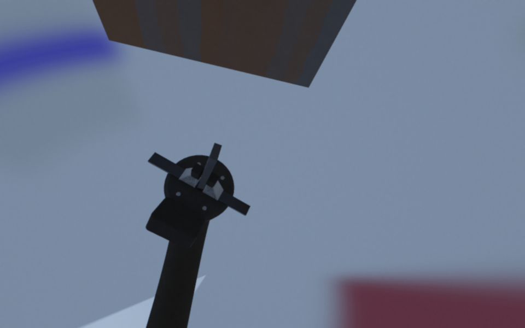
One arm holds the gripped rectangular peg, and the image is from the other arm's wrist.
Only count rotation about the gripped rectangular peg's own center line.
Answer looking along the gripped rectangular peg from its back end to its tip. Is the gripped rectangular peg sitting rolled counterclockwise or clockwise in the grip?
Clockwise
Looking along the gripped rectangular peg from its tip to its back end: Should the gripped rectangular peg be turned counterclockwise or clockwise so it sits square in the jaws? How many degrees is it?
Clockwise, 14°
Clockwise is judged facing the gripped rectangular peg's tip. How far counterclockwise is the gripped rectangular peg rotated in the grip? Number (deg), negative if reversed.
14
